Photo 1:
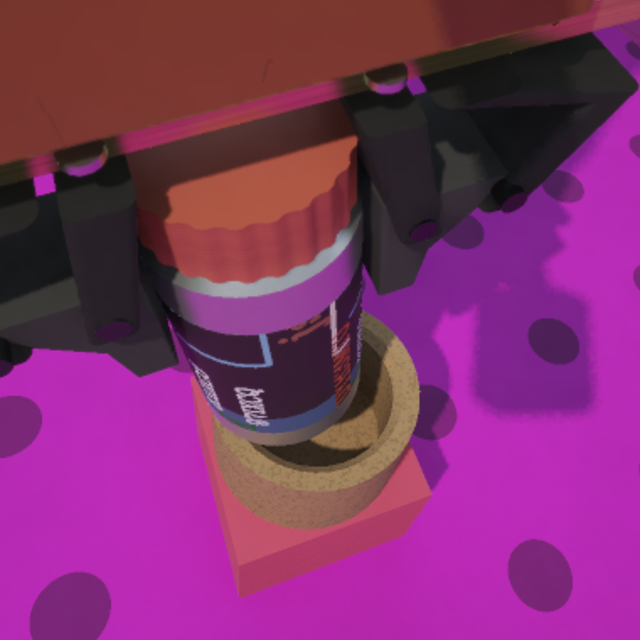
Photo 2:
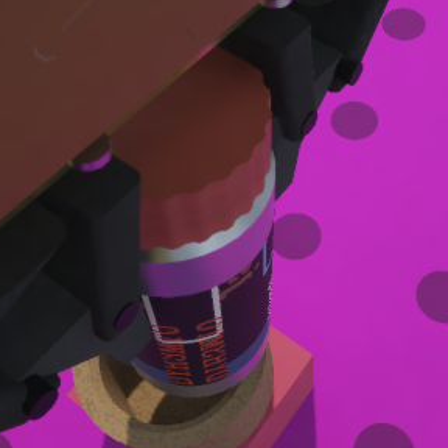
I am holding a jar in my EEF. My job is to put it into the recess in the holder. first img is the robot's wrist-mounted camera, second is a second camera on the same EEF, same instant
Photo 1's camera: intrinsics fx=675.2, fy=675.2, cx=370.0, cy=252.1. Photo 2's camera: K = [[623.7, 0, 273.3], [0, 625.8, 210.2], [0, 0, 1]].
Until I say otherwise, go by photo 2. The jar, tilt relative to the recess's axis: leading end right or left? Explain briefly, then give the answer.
Leading end at (197, 328)
50 mm back along its center line: (175, 210)
If it were straight, that would be at (148, 238)
The difference has a component of 23.9 px right
At about 5.71 px/mm, that's 23.9 / 5.71 = 4.2 mm
Its back end leans asin(4.2 / 50) = 5° that way, so its leading end points left
=> left
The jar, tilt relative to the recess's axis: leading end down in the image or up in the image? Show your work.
Leading end at (197, 328)
50 mm back along its center line: (175, 210)
If it were straight, that would be at (148, 238)
The difference has a component of 28.3 px up in the image
At about 5.19 px/mm, that's 28.3 / 5.19 = 5.5 mm
Its back end leans asin(5.5 / 50) = 6° that way, so its leading end points down in the image
=> down
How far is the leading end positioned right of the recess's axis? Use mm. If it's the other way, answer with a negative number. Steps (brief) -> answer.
Leading end at (197, 328), recess at (169, 347)
Gap along the axis ≈ 3.5 mm
Pushed straight in, it lands at (200, 332)
Its miss has a component of 30.3 px right
Scale that way ≈ 4.03 px/mm
Offset = 30.3 / 4.03 = 7.5 mm
=> 7.5
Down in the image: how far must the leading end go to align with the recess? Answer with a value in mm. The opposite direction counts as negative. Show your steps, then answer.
Leading end at (197, 328), recess at (169, 347)
Gap along the axis ≈ 3.5 mm
Pushed straight in, it lands at (200, 332)
Its miss has a component of 13.6 px up in the image
Scale that way ≈ 4.01 px/mm
Offset = 13.6 / 4.01 = 3.4 mm
=> 3.4
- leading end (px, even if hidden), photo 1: (282, 372)
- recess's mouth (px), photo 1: (317, 386)
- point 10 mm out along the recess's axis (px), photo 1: (321, 365)
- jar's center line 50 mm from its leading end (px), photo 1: (256, 243)
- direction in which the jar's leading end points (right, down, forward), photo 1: [-0.02, 0.57, 0.82]
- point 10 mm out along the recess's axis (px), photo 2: (159, 334)
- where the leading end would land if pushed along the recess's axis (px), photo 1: (282, 379)
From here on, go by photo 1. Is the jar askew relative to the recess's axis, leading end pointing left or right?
right
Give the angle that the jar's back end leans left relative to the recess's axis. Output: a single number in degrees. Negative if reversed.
7
